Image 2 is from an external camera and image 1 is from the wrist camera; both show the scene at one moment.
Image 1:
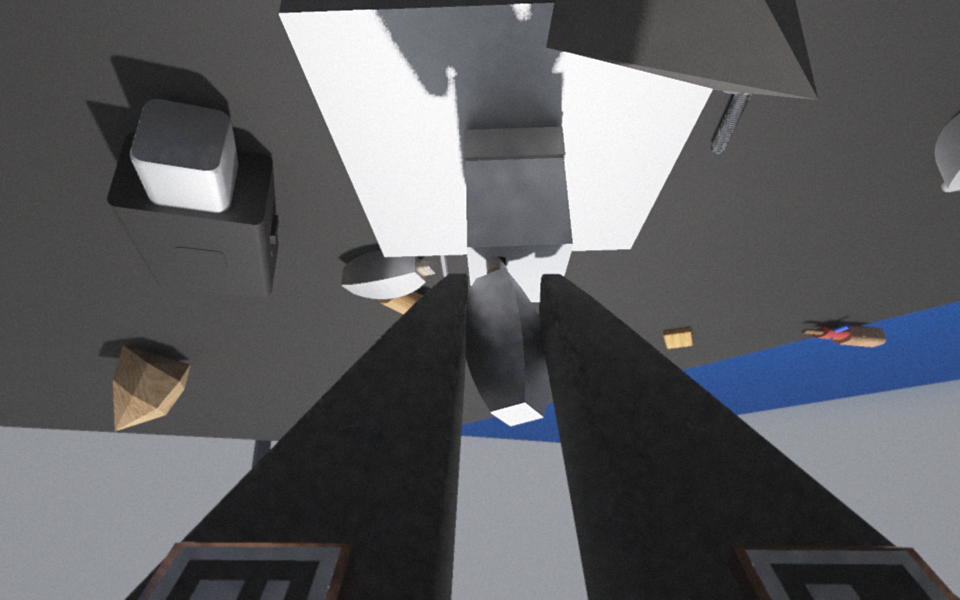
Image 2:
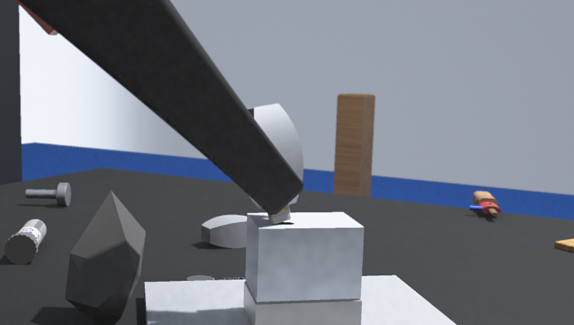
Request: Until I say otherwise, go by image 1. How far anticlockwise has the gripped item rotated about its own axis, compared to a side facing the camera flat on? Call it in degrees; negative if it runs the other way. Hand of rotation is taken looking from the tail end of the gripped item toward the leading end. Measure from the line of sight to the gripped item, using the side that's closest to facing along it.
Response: 21
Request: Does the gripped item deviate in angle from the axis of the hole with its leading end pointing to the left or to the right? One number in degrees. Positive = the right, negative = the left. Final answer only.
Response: -4
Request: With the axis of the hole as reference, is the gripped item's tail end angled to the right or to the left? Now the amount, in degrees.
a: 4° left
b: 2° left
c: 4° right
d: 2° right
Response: c
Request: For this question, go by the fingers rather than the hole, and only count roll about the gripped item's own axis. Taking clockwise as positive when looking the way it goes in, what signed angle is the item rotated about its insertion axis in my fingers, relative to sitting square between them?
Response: -27°
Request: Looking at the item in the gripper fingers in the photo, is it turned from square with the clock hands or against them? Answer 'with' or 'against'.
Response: against
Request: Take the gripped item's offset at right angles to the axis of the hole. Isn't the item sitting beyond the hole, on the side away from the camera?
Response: No
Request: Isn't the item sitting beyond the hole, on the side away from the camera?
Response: No
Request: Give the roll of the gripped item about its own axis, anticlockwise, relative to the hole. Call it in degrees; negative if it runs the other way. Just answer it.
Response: 25
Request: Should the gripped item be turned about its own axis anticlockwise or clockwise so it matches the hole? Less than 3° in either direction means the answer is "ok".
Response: Clockwise
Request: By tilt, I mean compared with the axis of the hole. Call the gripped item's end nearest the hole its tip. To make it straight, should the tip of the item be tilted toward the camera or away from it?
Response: The tip should be tilted 11° toward the camera.
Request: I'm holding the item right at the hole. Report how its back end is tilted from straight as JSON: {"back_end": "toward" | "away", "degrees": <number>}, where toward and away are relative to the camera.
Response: {"back_end": "toward", "degrees": 11}
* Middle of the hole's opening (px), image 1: [497, 263]
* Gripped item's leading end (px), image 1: [496, 265]
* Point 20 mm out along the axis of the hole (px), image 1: [500, 325]
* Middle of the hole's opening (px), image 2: [282, 223]
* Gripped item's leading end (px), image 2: [280, 221]
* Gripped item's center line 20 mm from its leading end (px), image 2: [271, 173]
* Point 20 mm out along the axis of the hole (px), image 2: [283, 175]
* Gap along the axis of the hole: 1.0 mm
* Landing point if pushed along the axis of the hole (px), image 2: [280, 223]
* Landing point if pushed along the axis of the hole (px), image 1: [496, 262]
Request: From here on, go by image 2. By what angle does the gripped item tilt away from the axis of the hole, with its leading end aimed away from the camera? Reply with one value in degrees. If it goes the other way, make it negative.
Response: -2
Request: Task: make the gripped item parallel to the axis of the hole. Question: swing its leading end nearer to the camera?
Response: No
